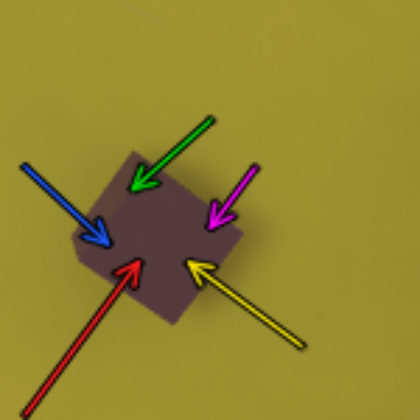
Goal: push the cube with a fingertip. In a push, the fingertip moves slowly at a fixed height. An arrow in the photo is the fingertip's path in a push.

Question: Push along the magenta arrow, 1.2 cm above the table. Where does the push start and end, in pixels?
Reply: From [255, 167] to [210, 227]

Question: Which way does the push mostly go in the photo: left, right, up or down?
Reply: down

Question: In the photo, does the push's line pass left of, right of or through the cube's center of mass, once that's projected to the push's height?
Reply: Right of it

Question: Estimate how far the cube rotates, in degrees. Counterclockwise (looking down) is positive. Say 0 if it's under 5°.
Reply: -20
